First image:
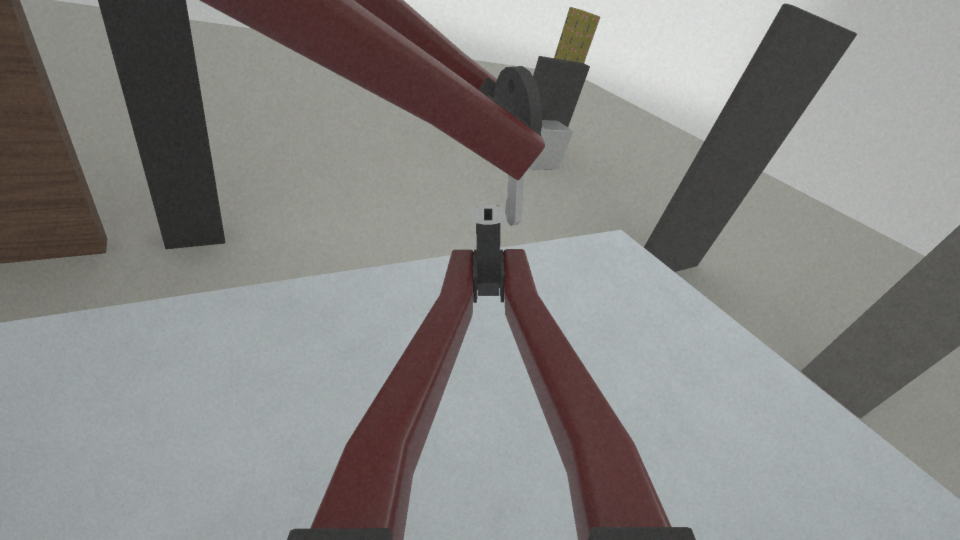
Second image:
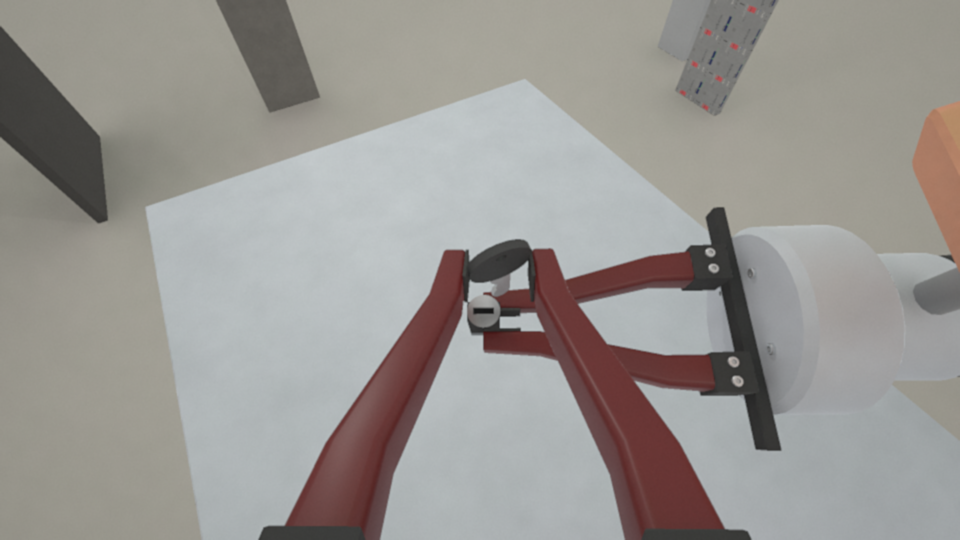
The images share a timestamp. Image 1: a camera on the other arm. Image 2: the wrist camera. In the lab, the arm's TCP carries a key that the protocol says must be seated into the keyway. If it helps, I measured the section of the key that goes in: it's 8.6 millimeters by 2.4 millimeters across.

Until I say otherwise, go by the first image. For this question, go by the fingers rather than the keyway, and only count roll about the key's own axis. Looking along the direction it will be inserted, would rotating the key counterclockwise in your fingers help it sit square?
No

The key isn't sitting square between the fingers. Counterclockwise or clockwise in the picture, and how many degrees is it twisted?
Counterclockwise, 23°

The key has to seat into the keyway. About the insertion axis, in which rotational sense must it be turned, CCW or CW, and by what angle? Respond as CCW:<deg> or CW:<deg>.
CW:23

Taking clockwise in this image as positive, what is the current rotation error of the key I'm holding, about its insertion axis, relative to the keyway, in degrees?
-23°

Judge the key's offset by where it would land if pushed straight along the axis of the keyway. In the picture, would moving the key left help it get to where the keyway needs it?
Yes

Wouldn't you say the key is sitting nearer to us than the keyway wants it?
Yes

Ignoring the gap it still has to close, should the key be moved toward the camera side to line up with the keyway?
No
